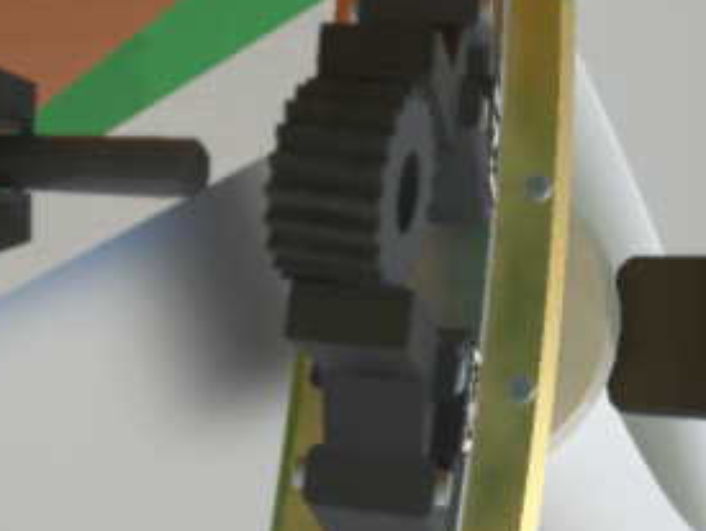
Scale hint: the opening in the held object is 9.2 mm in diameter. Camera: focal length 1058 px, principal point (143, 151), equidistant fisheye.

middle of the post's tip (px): (202, 168)
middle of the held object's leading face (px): (303, 178)
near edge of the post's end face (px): (192, 168)
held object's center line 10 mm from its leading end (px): (389, 190)
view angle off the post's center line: 66°
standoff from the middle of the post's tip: 11.8 mm
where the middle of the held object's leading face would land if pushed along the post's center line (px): (206, 175)
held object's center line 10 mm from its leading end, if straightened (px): (390, 182)
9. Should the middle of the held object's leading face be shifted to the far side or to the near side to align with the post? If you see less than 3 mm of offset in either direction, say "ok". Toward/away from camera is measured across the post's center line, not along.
ok
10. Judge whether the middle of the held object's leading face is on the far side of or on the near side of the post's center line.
far side
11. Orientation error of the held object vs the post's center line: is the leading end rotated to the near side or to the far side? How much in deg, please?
far side, 1°
